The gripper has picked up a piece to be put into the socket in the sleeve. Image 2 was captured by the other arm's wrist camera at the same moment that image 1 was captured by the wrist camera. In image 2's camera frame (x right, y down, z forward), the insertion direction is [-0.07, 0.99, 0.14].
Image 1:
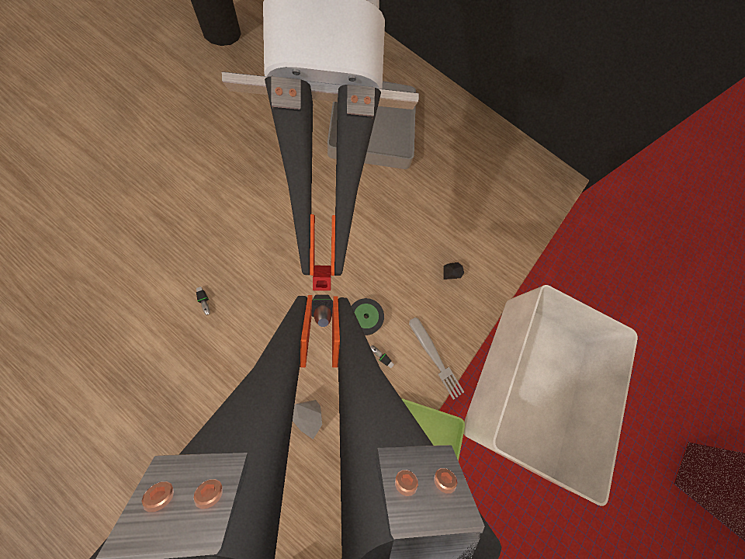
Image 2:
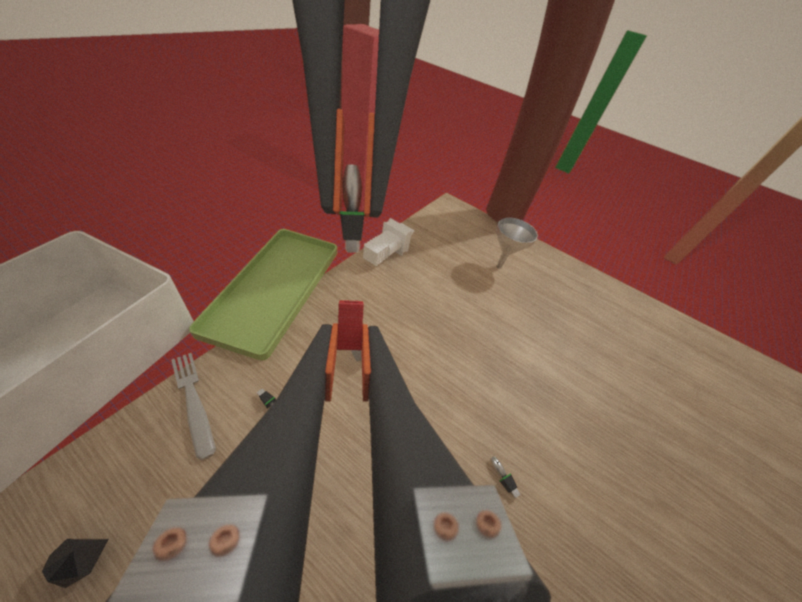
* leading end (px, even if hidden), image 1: (321, 297)
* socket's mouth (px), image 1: (321, 284)
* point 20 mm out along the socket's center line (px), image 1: (320, 297)
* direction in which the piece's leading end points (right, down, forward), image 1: [-0.18, -0.25, 0.95]
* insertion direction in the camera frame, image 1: [-0.13, -0.39, 0.91]
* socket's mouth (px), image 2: (351, 301)
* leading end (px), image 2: (352, 251)
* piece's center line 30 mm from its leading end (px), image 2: (352, 187)
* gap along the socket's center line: 25.1 mm
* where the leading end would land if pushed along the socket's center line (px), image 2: (350, 302)
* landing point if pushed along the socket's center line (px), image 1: (322, 281)
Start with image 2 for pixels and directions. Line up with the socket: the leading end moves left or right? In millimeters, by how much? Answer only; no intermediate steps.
right, 0.5 mm
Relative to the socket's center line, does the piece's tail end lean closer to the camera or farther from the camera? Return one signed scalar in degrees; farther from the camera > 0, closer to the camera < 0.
-8.5
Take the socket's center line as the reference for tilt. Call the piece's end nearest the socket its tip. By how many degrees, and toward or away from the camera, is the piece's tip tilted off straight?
8.5 degrees, away from the camera.
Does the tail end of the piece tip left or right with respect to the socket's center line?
left
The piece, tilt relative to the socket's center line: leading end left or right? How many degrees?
right, 2.7 degrees
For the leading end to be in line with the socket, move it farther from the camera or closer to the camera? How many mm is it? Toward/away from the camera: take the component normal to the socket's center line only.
farther, 2.3 mm
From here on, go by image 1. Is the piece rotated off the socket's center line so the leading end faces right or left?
left
